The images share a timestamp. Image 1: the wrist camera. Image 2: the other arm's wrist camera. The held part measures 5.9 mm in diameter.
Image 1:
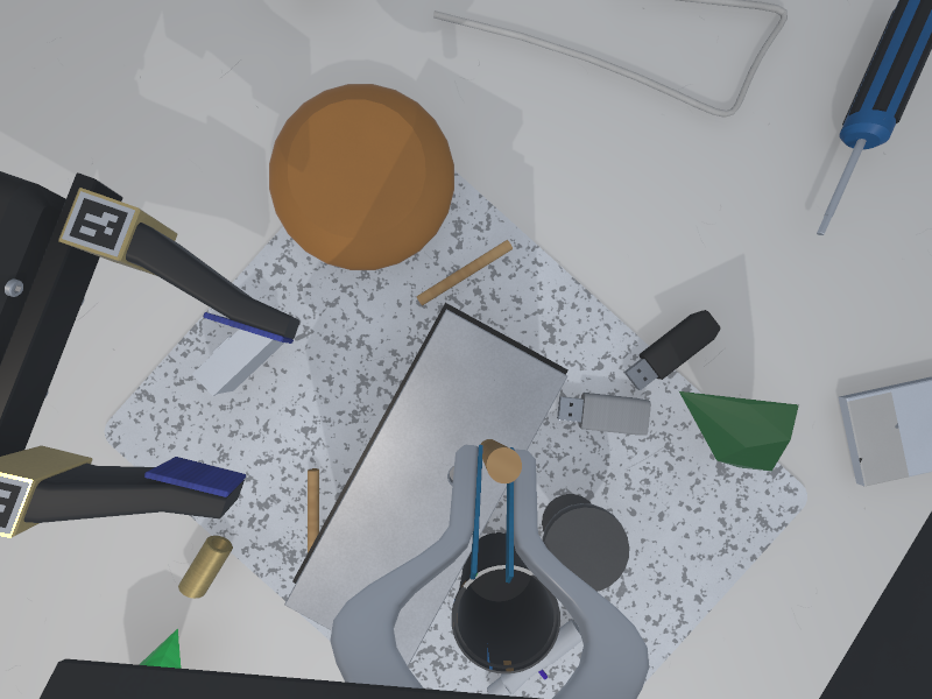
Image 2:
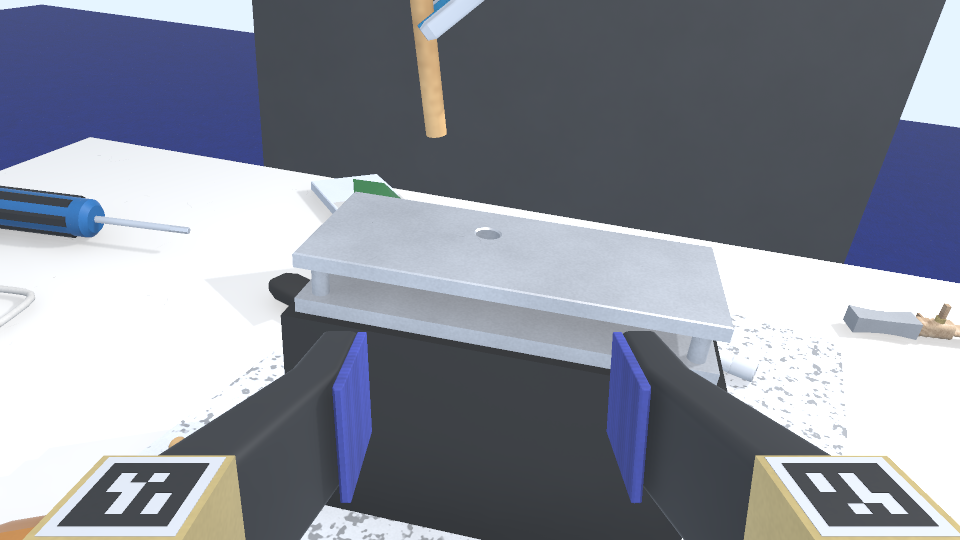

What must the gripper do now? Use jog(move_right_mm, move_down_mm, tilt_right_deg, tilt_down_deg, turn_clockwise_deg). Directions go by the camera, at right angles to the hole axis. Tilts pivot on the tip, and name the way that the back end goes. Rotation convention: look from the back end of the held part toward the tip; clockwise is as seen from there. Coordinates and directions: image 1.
jog(-8.9, 15.4, 0, 10, 0)
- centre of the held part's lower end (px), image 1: (489, 449)
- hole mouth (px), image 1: (459, 476)
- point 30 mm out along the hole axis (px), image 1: (457, 505)
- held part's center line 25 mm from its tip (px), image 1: (494, 454)
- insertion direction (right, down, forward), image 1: [0.00, -0.01, 1.00]
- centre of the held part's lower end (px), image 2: (436, 134)
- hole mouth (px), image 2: (488, 233)
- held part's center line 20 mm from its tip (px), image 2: (428, 63)
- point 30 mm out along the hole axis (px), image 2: (497, 136)
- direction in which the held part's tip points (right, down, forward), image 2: [0.07, 0.85, 0.52]
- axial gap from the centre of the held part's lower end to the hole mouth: 28.1 mm
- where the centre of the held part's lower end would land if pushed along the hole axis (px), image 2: (431, 223)
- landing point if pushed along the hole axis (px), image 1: (485, 431)
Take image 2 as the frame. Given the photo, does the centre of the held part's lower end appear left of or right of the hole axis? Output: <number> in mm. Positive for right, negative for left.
-17.4
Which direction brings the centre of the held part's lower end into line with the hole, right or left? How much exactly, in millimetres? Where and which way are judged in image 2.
17.4 mm right
